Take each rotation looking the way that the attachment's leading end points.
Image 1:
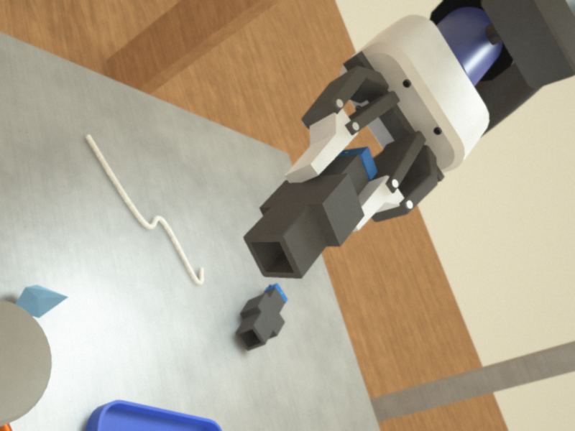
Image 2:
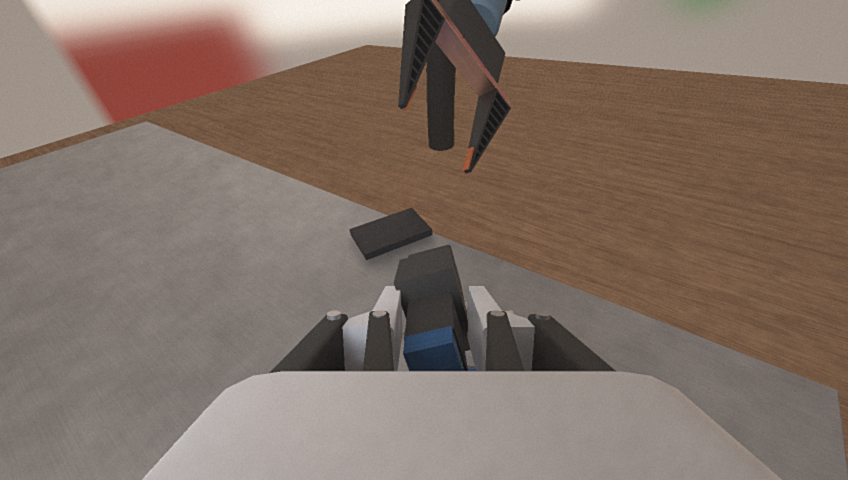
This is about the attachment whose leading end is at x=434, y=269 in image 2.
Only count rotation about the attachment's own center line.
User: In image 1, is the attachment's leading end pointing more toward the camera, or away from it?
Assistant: Toward

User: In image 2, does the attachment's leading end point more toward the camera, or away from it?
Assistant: Away

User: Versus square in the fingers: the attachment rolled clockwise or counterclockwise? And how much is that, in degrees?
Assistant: 16.2° counterclockwise
